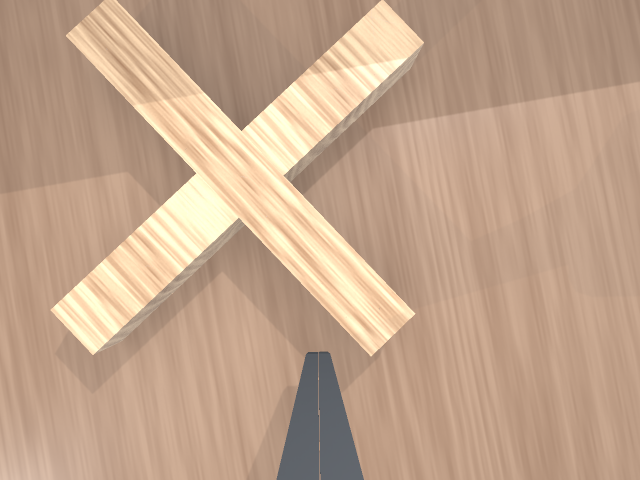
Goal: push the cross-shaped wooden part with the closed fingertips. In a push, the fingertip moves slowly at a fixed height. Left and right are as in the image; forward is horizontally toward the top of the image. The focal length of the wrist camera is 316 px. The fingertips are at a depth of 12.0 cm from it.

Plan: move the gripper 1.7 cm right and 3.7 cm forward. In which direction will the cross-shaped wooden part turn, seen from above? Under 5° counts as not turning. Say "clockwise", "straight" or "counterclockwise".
counterclockwise
